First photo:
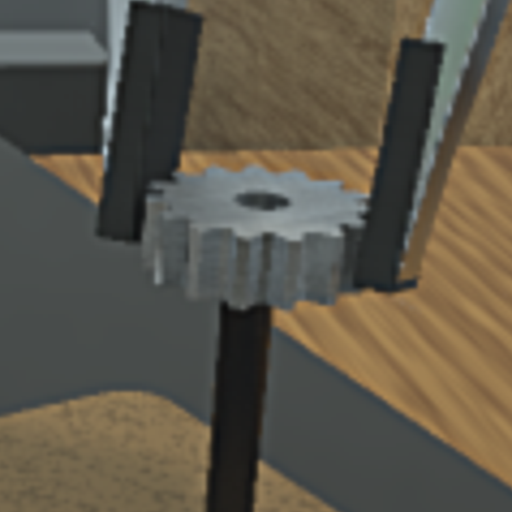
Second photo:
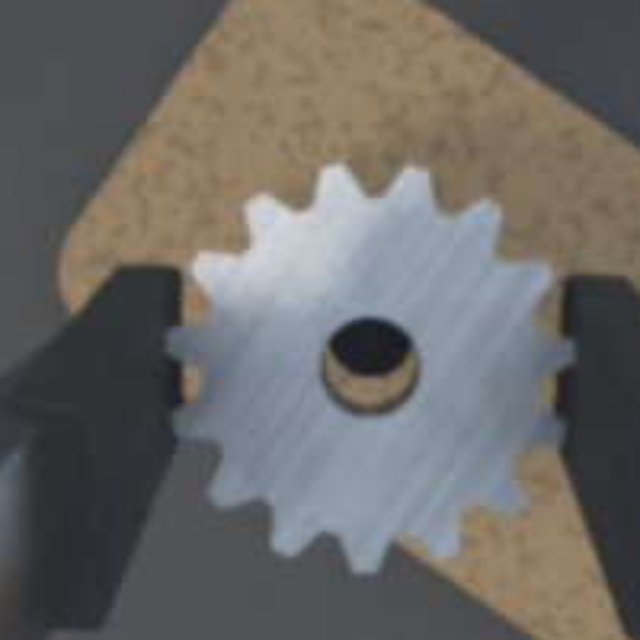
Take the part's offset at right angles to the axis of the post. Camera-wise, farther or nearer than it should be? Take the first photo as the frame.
Farther
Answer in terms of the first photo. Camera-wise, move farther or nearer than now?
Nearer
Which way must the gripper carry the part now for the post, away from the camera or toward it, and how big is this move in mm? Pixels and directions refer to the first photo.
Toward the camera, 2.5 mm.
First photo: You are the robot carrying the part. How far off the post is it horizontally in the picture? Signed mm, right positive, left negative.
+0.8 mm
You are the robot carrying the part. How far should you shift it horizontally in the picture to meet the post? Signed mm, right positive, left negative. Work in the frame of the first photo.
-0.8 mm
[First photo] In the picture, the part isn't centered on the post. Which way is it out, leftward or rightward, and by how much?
Rightward, 0.8 mm
